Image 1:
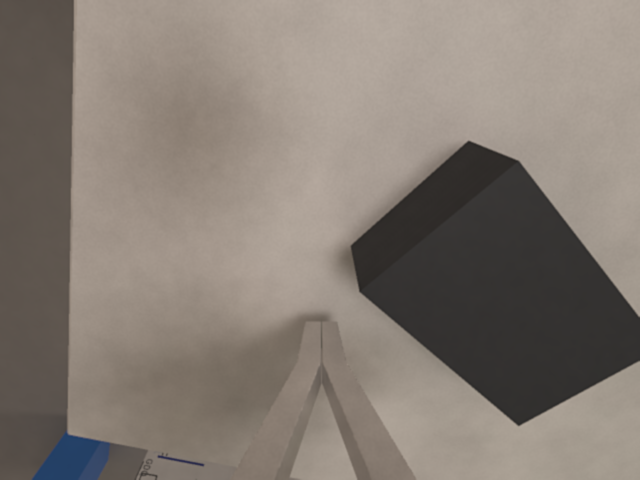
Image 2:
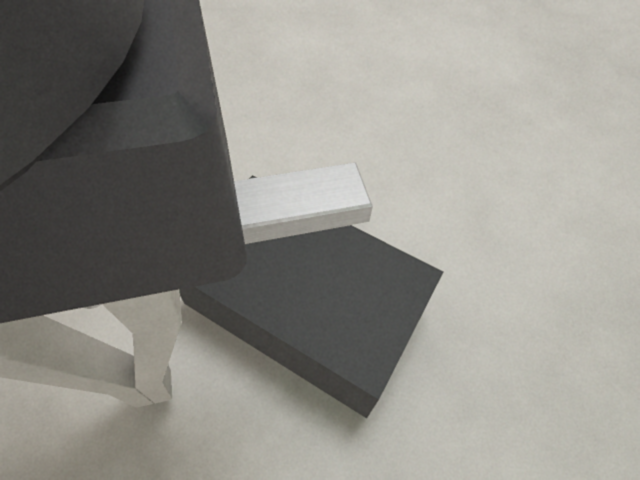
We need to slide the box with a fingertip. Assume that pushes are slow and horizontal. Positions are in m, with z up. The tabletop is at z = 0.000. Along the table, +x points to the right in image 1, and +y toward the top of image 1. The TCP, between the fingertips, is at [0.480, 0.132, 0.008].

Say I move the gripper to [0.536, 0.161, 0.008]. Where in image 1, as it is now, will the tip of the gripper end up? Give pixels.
[475, 267]

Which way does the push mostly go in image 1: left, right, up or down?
right

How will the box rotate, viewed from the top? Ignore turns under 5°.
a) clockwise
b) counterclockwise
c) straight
a
